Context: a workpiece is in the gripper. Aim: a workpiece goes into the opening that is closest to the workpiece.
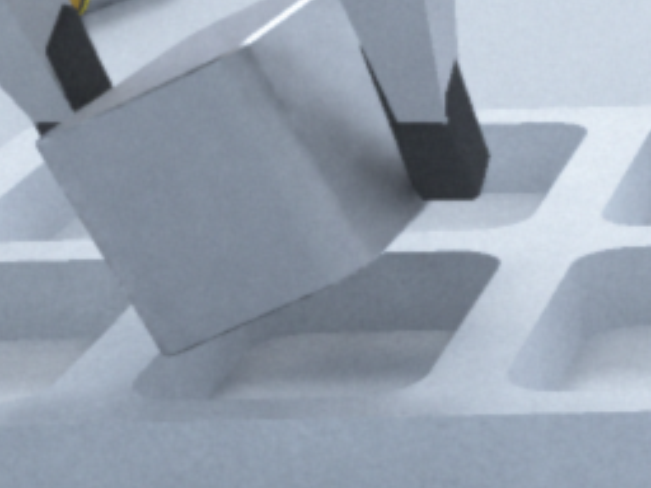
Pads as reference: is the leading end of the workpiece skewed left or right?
right

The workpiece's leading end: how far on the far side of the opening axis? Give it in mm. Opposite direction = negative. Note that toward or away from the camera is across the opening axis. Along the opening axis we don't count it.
0

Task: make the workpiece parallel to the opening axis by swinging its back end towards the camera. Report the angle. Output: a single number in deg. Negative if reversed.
7

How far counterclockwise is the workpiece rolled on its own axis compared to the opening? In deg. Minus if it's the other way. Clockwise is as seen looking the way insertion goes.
-5

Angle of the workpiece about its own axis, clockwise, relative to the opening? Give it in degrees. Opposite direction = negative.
5

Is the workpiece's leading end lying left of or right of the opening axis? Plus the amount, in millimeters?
2 mm right

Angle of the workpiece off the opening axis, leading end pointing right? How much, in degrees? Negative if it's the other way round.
22

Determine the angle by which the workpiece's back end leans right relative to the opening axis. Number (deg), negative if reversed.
-22

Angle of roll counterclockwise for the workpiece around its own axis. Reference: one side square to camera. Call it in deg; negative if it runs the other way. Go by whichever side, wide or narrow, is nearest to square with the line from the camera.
-26

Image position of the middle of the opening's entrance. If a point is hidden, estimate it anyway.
(325, 320)

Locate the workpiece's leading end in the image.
(330, 249)

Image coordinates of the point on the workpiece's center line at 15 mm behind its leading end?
(257, 121)

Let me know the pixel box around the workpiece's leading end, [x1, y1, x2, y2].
[151, 142, 493, 367]

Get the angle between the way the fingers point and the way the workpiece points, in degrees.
36

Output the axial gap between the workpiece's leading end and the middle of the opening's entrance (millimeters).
8

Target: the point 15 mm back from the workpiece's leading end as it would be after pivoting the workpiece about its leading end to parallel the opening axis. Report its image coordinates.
(310, 109)

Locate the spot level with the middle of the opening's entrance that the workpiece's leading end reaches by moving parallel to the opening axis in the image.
(340, 318)

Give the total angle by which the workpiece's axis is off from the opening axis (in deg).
23

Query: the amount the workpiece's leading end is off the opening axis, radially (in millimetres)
2
